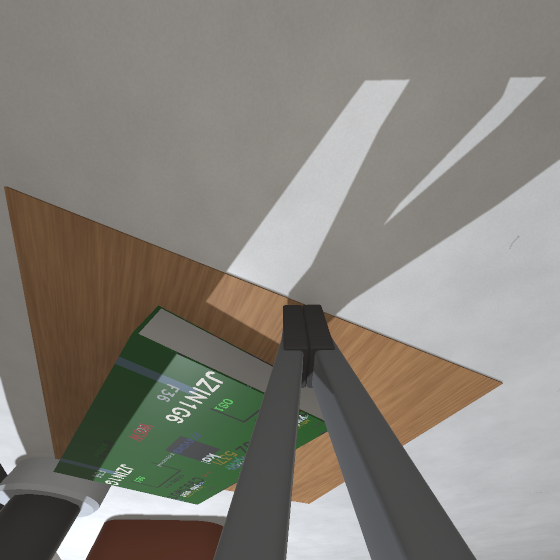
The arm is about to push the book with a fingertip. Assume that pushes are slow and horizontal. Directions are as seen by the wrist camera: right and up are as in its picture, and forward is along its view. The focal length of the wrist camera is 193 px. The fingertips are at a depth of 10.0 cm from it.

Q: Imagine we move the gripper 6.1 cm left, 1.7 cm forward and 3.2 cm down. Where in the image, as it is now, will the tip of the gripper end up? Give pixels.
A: (197, 370)

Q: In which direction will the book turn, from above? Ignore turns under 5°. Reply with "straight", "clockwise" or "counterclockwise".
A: counterclockwise

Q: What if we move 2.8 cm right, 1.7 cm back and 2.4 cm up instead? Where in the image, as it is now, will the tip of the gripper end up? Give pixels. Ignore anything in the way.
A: (369, 276)

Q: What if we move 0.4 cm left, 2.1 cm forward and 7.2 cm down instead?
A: (291, 430)

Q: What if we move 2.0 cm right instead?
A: (338, 323)

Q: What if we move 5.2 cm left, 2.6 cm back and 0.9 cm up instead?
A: (174, 316)

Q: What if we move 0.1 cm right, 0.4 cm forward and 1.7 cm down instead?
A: (301, 353)
